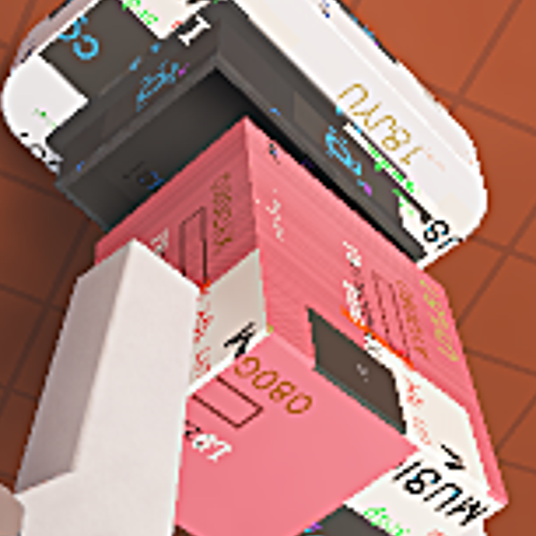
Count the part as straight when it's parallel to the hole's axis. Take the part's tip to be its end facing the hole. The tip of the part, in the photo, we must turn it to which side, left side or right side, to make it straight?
right
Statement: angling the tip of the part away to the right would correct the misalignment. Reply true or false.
true
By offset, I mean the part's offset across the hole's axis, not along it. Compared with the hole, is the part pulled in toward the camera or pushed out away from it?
Pushed out
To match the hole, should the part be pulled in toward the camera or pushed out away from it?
Pulled in
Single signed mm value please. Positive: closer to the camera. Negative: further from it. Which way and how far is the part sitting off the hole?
-3.0
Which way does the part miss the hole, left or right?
right
